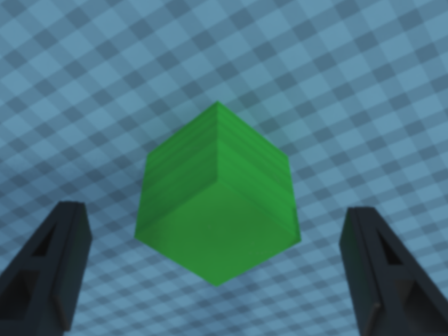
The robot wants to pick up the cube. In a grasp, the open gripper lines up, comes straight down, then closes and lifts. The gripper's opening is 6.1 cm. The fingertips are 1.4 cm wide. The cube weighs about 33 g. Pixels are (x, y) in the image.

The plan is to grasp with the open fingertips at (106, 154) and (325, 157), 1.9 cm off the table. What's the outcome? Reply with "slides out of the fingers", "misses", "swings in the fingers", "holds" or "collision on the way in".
slides out of the fingers
